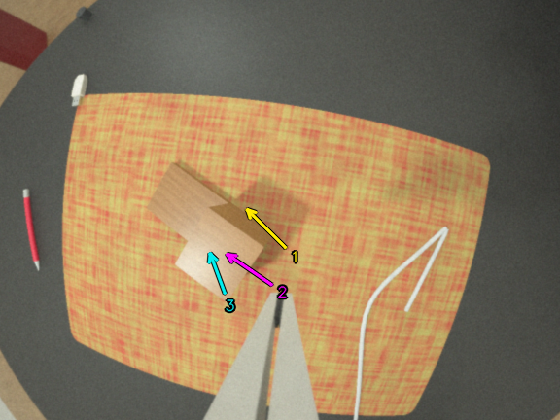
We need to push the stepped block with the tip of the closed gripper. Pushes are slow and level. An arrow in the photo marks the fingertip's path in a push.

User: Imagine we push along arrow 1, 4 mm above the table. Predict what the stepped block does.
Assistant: It slides, and turns counterclockwise by about 30° (seen from above).
